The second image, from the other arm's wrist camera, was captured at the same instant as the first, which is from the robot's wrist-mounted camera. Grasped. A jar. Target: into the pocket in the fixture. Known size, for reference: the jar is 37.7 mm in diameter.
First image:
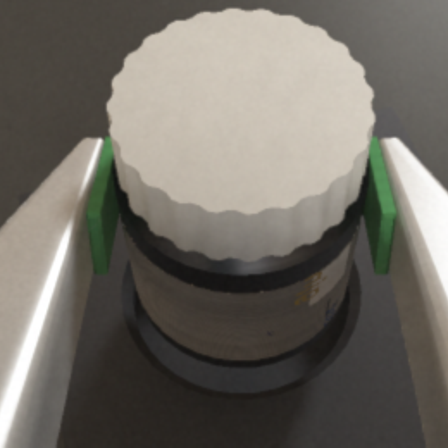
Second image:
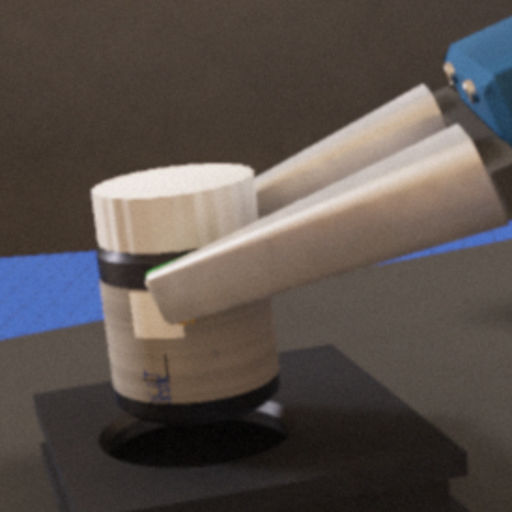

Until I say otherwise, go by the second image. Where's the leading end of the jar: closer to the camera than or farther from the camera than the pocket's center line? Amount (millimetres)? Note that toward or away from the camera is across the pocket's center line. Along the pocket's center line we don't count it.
0 mm

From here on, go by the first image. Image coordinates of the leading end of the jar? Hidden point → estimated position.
(241, 277)

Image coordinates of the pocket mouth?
(241, 289)

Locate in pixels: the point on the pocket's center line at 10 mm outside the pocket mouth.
(241, 264)

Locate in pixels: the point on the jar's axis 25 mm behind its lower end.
(241, 205)

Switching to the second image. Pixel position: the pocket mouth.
(196, 429)

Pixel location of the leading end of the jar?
(198, 398)

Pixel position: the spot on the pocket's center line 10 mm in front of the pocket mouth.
(191, 388)

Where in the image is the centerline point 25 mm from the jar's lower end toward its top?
(185, 293)

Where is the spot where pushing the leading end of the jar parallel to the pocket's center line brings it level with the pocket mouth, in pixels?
(202, 429)

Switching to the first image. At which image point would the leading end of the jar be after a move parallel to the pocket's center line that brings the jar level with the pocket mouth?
(241, 295)
